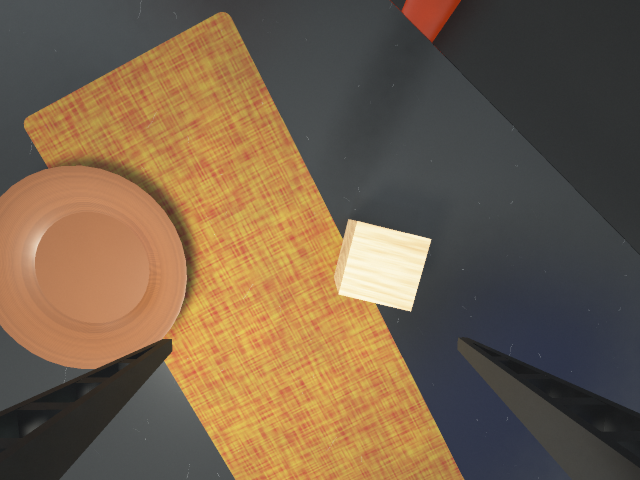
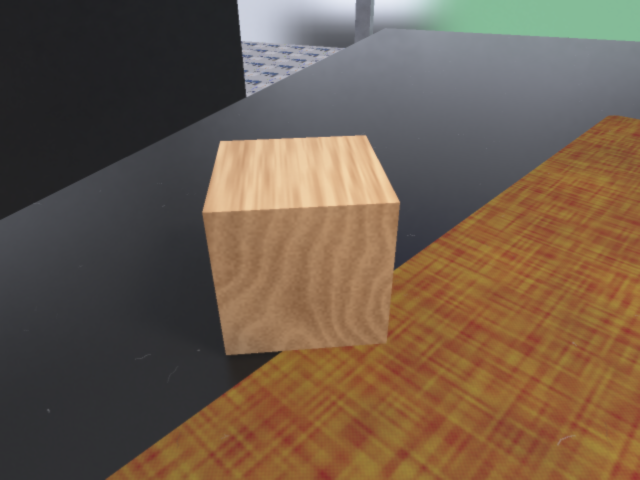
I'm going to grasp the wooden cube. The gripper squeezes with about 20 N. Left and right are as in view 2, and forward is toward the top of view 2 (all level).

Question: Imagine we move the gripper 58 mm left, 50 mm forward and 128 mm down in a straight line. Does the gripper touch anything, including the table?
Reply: No
